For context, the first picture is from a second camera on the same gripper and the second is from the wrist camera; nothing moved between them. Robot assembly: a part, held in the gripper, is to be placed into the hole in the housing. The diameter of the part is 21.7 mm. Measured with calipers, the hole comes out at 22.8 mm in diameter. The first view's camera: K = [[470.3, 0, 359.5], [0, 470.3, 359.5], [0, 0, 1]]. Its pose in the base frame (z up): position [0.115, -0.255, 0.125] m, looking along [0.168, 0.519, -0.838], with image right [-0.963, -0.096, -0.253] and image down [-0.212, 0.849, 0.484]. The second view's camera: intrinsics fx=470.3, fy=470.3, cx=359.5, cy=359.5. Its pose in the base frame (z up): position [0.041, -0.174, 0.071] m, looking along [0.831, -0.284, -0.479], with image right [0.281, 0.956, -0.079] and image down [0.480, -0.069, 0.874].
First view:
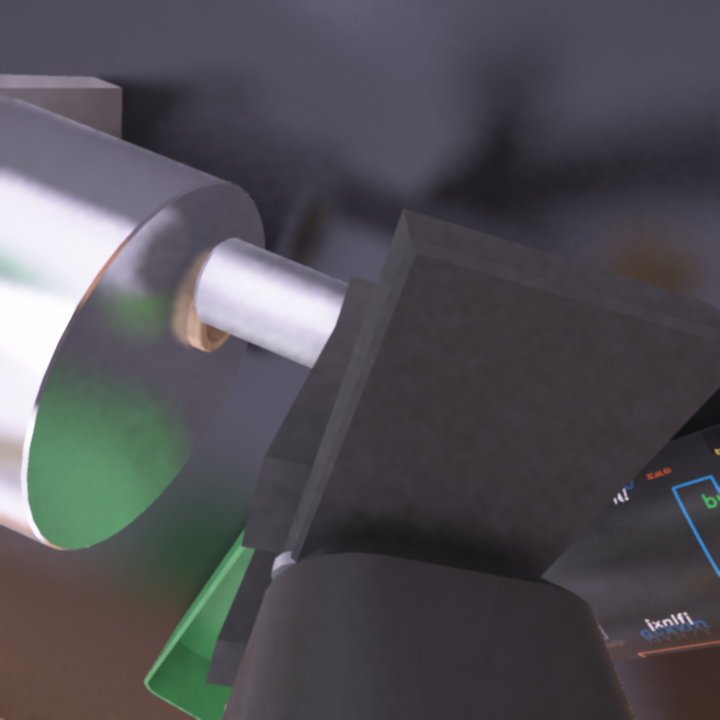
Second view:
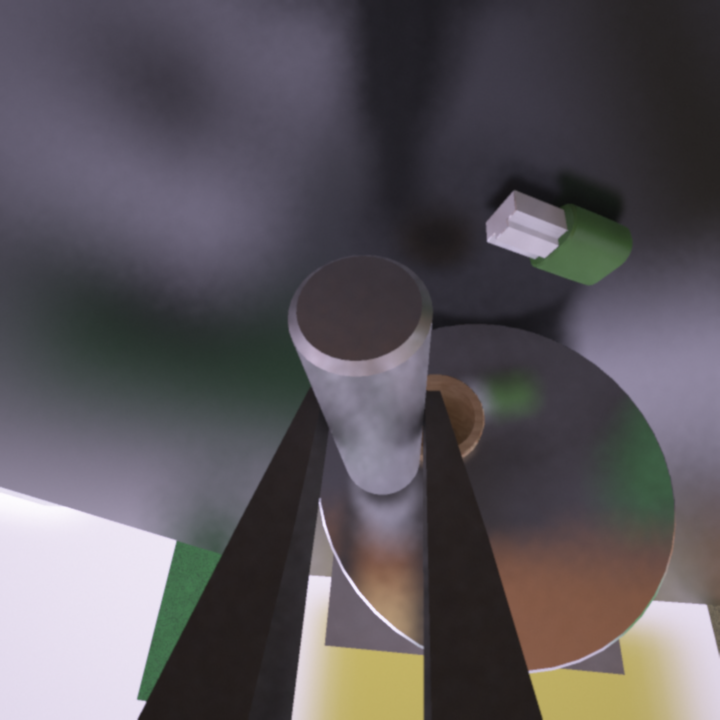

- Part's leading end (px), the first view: [215, 278]
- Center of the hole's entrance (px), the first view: [227, 306]
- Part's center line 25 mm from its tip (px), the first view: [310, 317]
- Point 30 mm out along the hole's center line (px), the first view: [323, 345]
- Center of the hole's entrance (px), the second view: [437, 414]
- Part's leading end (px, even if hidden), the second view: [382, 458]
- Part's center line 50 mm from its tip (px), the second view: [371, 386]
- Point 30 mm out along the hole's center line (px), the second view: [445, 369]
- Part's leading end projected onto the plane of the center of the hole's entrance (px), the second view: [382, 460]
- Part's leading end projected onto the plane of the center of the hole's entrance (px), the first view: [205, 274]
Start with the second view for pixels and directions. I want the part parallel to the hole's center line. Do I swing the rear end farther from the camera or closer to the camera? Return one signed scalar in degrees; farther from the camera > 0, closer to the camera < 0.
1.0
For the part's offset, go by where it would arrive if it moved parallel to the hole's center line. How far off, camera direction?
16 mm too close to the camera.
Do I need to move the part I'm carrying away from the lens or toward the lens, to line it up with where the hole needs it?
I need to move it away from the lens.
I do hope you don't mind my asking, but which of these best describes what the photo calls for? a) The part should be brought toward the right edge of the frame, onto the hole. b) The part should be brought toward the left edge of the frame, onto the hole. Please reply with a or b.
a
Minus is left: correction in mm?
16 mm
